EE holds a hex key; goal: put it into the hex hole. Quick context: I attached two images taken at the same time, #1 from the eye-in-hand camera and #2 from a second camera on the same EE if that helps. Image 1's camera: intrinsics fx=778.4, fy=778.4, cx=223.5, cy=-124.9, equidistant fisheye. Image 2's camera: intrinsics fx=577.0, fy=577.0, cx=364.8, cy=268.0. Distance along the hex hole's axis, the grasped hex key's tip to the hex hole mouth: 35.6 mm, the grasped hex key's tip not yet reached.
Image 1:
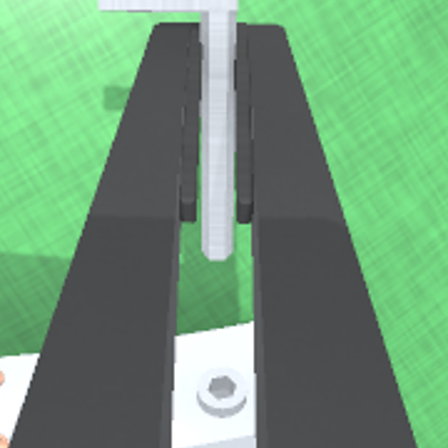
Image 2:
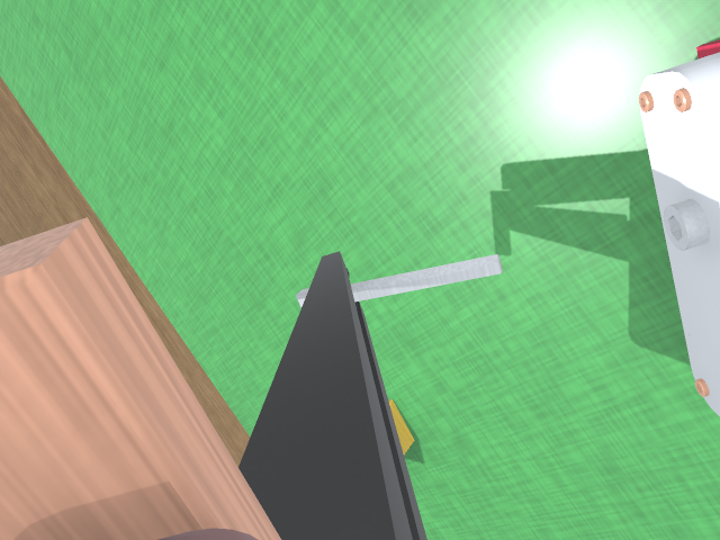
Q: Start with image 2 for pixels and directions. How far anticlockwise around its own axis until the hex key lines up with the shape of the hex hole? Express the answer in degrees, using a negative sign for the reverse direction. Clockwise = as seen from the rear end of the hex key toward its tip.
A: 13

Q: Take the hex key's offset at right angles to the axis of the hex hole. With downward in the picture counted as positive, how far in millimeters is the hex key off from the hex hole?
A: -3.5 mm

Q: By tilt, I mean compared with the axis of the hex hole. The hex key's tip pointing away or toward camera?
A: toward

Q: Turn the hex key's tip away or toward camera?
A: away

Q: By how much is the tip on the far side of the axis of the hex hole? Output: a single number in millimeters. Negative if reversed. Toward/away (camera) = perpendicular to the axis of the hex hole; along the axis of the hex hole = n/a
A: 8.2

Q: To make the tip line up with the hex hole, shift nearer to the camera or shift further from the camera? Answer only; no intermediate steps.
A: nearer

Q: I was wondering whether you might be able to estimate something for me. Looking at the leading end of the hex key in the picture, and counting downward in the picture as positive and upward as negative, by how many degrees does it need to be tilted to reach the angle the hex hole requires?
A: -6°
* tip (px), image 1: [217, 252]
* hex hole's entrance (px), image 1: [222, 387]
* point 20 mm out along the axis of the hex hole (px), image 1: [223, 339]
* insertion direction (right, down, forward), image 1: [-0.01, 0.90, 0.43]
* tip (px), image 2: [500, 263]
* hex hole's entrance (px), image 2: [675, 228]
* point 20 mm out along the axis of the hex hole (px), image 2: [580, 256]
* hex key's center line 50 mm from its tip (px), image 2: [303, 302]
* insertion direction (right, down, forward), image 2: [0.95, -0.29, -0.11]
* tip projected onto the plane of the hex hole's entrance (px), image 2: [655, 217]
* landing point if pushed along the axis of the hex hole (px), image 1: [215, 350]
